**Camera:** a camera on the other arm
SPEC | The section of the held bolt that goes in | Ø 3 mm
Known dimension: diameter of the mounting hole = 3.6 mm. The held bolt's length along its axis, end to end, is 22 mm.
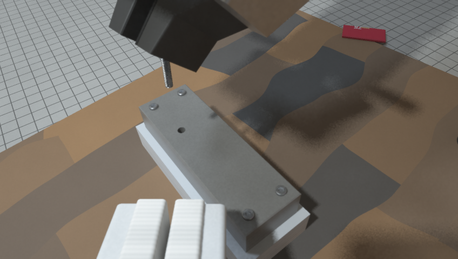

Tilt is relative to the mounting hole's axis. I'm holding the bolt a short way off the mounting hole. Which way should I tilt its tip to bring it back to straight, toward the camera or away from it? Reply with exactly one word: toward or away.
away

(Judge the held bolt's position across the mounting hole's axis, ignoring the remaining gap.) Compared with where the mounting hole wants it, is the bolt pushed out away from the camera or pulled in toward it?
Pulled in

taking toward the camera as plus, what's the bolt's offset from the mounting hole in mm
+6.4 mm

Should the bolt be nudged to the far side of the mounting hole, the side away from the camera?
Yes
